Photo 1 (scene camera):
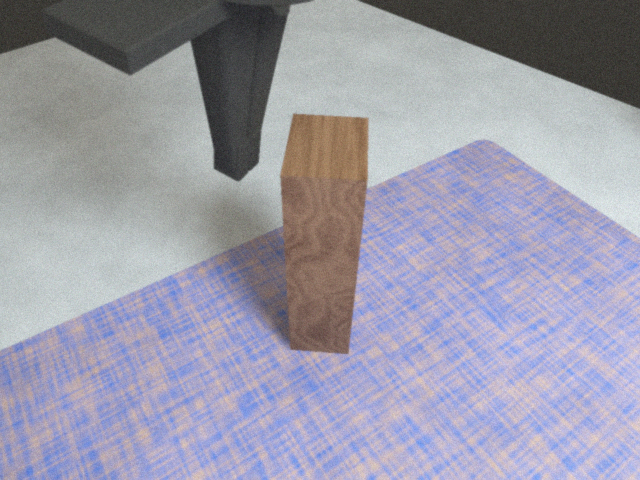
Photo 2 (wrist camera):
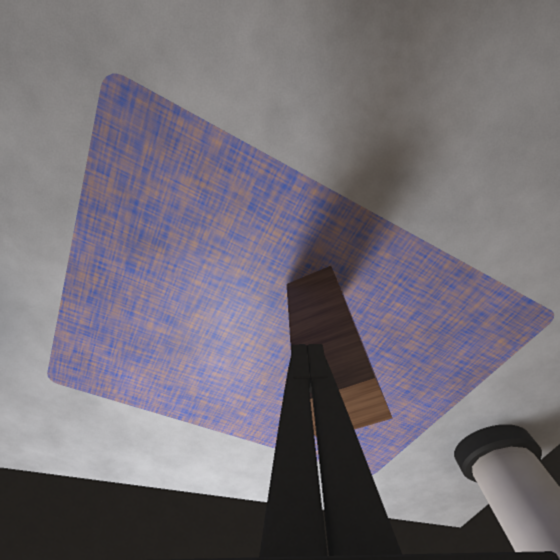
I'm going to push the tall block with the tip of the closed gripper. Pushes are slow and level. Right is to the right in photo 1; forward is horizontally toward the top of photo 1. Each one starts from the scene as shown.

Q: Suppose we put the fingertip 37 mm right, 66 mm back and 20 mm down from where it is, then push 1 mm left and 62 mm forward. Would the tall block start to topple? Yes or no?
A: Yes

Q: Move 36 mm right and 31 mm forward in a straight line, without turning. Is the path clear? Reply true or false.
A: false

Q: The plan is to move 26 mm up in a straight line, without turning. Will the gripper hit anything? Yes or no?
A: No

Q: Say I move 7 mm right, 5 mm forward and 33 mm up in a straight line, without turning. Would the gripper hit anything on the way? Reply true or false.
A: false
